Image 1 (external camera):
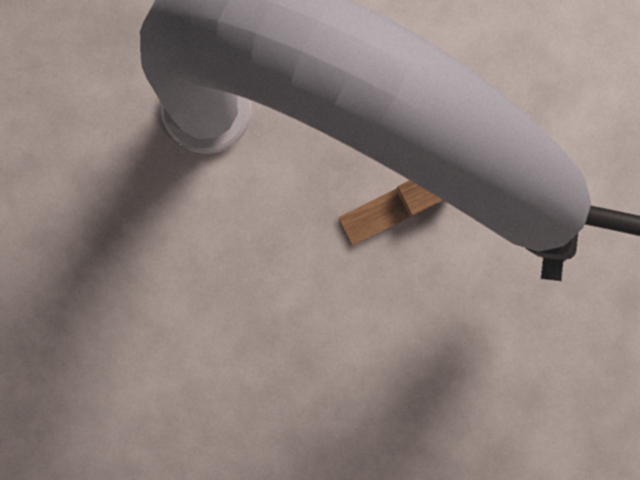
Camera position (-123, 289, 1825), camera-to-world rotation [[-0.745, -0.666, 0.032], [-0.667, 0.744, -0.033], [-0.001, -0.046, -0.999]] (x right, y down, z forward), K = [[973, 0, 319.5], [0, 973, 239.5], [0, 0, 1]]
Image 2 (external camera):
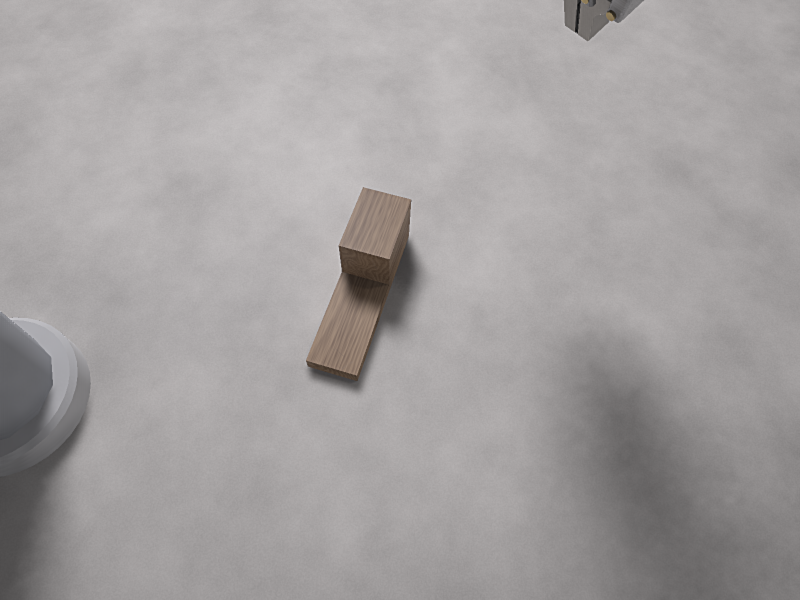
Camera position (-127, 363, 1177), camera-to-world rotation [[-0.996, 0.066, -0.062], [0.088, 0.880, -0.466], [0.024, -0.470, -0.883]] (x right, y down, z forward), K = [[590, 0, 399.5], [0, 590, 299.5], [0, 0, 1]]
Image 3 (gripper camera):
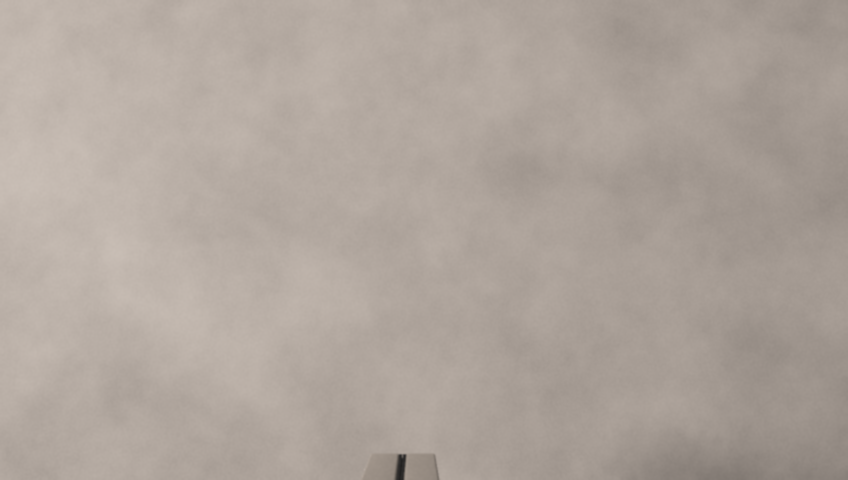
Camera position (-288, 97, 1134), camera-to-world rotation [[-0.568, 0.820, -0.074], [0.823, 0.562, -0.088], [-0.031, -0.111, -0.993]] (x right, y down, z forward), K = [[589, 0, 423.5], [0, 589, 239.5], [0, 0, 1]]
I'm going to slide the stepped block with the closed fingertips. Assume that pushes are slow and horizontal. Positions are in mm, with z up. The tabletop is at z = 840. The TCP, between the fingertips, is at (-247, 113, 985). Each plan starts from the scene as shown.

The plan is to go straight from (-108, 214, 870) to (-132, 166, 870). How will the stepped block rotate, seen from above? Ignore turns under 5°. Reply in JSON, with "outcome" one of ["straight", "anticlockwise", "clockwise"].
{"outcome": "straight"}

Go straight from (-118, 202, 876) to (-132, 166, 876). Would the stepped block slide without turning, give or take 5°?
Yes.

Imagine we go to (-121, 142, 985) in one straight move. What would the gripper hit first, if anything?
Nothing

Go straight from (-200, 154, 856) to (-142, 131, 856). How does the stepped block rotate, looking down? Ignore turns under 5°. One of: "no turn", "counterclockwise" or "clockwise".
counterclockwise

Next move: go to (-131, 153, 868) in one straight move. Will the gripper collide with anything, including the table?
Yes

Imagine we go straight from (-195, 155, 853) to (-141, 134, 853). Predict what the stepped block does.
It slides, and turns counterclockwise by about 45° (seen from above).

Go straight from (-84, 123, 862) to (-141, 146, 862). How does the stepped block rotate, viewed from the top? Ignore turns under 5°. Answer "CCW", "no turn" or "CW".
CW

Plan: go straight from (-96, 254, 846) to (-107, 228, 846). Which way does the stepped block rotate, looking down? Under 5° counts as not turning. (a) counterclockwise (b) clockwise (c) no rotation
c

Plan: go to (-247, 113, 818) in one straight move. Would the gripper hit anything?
Yes

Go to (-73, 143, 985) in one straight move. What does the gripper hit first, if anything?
Nothing

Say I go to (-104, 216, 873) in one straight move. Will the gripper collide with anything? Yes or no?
No
